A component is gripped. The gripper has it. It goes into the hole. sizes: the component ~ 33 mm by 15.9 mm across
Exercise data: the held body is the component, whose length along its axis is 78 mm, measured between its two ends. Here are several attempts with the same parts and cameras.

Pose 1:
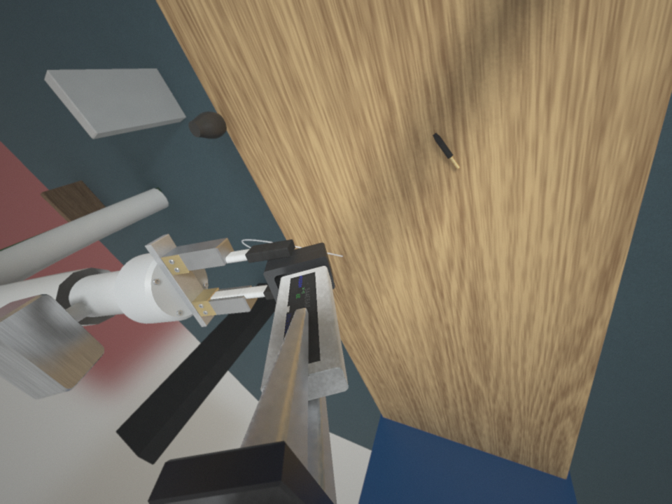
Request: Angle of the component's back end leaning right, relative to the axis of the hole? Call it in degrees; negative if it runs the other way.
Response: 0
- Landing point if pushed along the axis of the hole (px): (306, 275)

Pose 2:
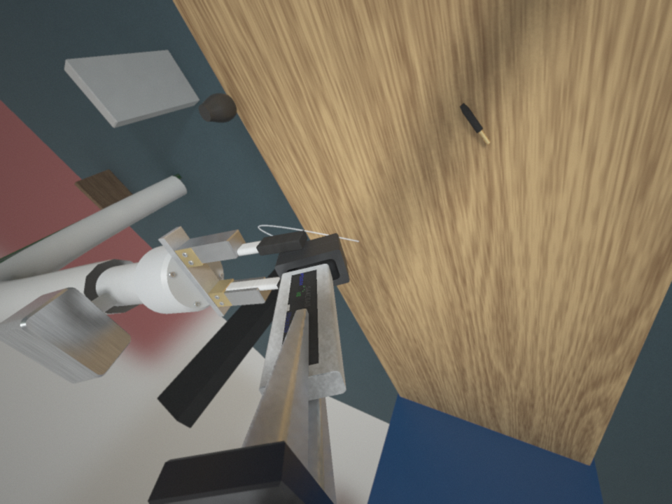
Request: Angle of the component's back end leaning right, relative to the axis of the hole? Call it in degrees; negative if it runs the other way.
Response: 2
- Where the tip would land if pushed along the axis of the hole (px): (307, 276)
